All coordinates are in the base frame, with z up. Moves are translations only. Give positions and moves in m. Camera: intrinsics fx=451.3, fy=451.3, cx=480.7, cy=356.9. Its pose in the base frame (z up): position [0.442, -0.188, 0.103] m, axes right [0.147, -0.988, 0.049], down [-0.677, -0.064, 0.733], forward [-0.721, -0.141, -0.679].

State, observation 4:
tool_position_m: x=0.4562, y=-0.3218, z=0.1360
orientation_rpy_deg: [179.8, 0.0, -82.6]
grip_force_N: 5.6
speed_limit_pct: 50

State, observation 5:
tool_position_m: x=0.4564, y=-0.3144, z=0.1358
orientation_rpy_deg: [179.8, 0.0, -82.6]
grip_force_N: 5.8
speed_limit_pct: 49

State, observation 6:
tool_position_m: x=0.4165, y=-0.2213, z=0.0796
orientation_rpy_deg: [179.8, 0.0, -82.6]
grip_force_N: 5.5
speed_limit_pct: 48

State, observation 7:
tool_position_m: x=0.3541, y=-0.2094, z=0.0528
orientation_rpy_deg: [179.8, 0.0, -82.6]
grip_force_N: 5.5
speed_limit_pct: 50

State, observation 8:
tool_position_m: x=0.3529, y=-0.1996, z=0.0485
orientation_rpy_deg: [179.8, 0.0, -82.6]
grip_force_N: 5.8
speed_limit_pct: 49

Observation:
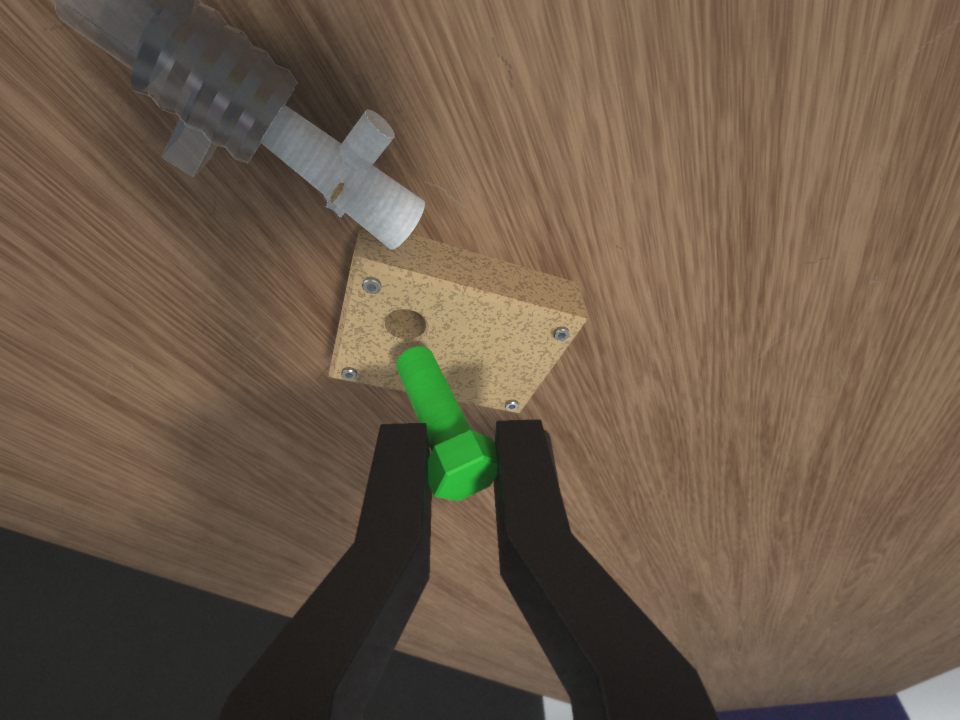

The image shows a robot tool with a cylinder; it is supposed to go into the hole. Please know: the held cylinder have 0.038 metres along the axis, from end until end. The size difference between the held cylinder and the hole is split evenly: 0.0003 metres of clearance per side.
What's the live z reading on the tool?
0.0485
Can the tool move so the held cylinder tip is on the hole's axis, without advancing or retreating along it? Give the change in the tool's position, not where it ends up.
x=0.0066, y=0.0028, z=0.0000
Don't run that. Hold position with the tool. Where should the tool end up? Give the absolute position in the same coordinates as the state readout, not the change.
x=0.3529, y=-0.1996, z=0.0485
